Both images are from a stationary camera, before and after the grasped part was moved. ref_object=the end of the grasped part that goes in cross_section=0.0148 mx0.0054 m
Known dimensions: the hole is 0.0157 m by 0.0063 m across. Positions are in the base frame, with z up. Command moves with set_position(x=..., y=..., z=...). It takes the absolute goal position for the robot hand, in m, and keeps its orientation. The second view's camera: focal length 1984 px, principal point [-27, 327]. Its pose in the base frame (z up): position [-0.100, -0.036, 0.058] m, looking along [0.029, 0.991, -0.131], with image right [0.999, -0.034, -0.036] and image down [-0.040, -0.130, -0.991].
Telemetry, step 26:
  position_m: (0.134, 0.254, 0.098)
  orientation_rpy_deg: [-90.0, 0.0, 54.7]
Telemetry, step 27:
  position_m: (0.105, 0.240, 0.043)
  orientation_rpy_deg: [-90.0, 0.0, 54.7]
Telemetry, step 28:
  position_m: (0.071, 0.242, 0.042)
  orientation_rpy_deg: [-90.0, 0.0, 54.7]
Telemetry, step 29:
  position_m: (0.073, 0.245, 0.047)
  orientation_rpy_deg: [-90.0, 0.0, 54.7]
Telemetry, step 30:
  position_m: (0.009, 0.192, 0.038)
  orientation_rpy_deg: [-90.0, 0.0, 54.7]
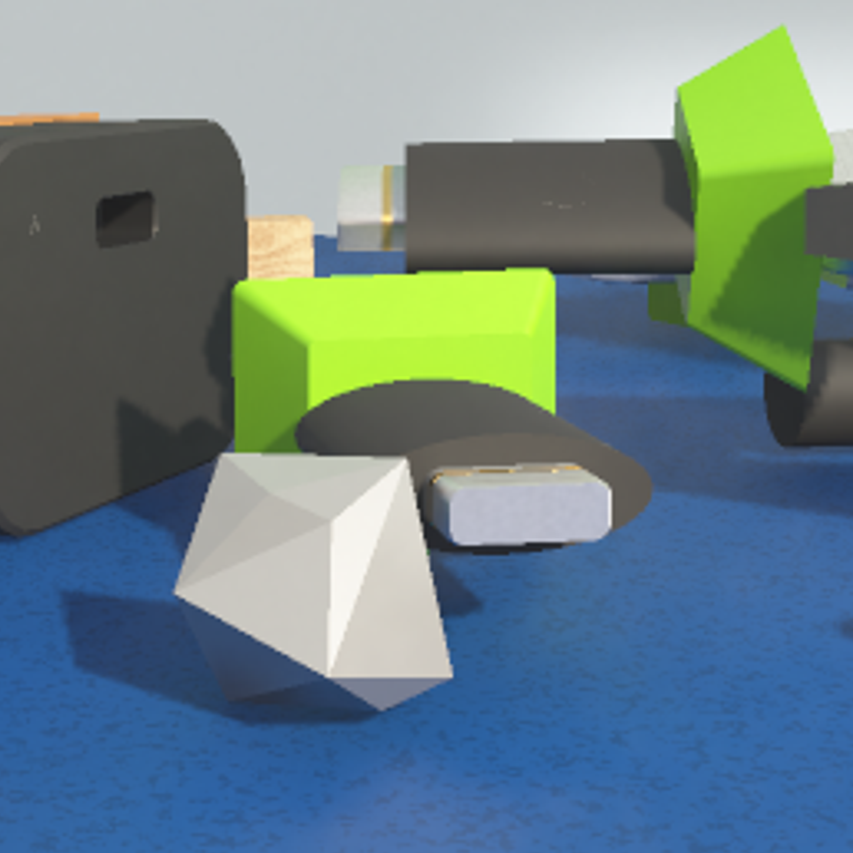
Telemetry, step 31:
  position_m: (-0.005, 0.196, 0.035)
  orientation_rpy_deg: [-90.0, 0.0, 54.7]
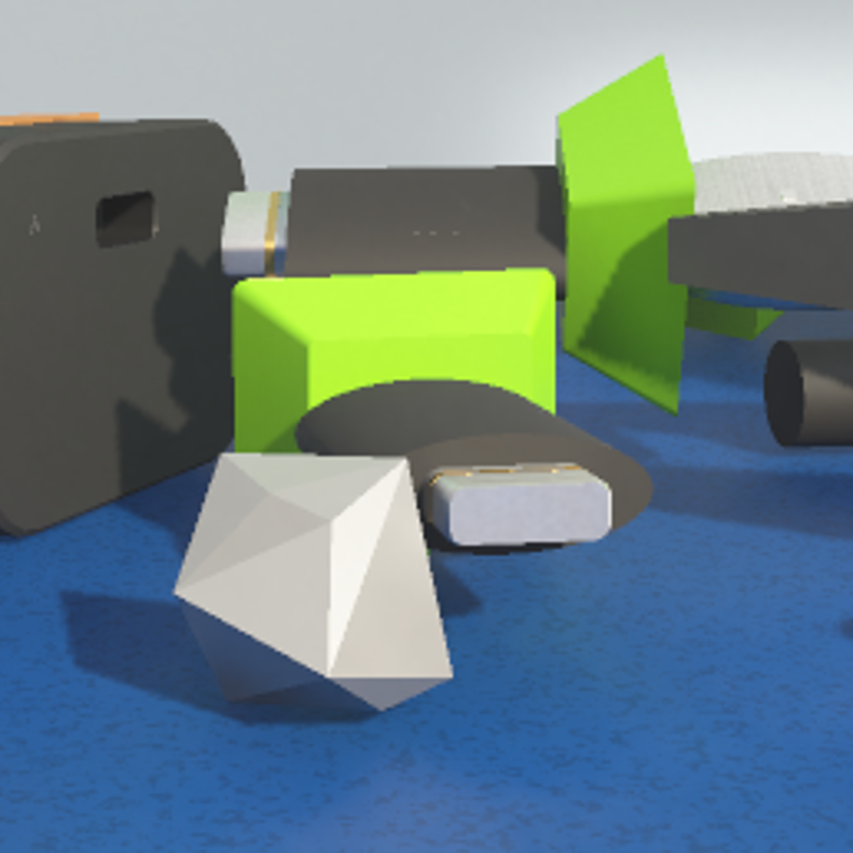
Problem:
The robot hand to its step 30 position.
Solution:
set_position(x=0.009, y=0.192, z=0.038)
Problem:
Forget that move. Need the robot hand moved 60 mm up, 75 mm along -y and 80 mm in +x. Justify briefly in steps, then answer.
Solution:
Now at (-0.005, 0.196, 0.035)
Move by (0.080, -0.075, 0.060)
x: -0.005 + 0.080 = 0.075
y: 0.196 - 0.075 = 0.121
z: 0.035 + 0.060 = 0.095
So: set_position(x=0.075, y=0.121, z=0.095)
